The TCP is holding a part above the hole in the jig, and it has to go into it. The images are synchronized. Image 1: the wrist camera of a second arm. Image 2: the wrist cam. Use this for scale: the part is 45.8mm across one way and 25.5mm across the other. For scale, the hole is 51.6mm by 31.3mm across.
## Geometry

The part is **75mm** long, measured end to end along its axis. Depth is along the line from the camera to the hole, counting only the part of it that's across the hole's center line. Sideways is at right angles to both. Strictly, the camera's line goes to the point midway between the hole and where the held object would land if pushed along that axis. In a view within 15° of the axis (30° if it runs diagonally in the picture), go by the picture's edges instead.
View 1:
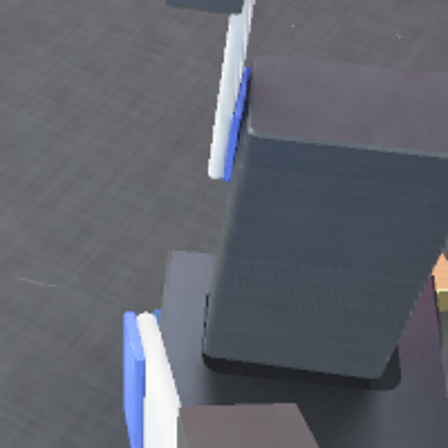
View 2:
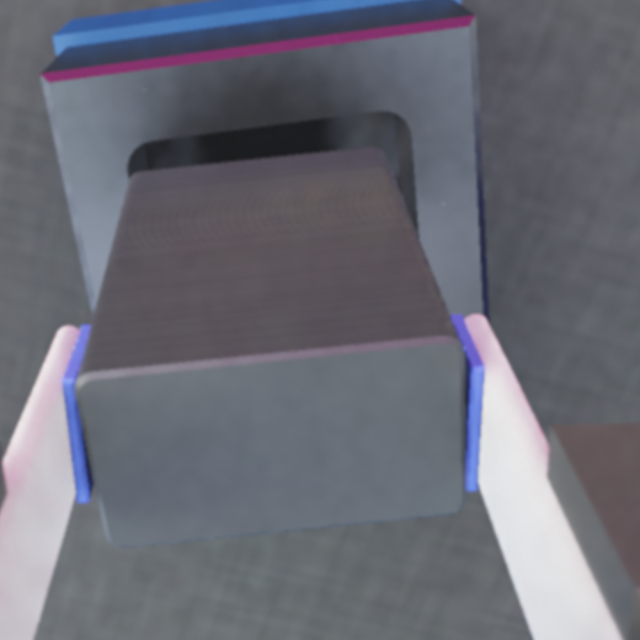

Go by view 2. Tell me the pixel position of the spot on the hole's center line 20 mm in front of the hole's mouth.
(278, 245)
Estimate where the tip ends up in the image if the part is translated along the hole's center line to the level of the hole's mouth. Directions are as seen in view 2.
(262, 220)
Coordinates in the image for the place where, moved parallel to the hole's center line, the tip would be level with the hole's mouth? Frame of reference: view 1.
(289, 339)
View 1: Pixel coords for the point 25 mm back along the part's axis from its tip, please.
(312, 268)
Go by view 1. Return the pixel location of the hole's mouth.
(300, 336)
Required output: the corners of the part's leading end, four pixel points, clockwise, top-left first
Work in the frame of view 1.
(212, 285), (376, 306), (378, 379), (204, 355)
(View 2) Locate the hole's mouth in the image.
(276, 210)
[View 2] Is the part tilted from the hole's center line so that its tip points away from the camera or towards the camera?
towards
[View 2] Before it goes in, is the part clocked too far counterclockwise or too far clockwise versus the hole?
clockwise
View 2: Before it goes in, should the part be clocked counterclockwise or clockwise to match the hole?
counterclockwise
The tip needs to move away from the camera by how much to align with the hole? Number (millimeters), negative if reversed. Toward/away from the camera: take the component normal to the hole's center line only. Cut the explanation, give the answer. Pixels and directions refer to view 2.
-1.7
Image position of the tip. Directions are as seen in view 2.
(262, 226)
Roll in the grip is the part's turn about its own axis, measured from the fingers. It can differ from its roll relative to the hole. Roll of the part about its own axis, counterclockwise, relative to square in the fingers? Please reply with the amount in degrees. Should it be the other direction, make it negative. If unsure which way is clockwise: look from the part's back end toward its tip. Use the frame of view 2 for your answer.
4
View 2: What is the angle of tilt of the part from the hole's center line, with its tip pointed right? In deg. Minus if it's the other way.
-1
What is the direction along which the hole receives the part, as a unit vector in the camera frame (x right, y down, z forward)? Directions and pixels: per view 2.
[-0.02, -0.43, 0.90]
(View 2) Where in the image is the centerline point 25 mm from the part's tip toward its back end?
(266, 281)
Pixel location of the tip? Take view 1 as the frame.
(292, 330)
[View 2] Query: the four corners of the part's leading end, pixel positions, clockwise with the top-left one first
(130, 175), (381, 148), (387, 274), (151, 299)
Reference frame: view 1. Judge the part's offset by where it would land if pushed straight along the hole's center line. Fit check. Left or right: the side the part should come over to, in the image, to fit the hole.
Right
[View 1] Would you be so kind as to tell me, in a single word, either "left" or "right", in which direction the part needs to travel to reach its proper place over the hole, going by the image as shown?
right
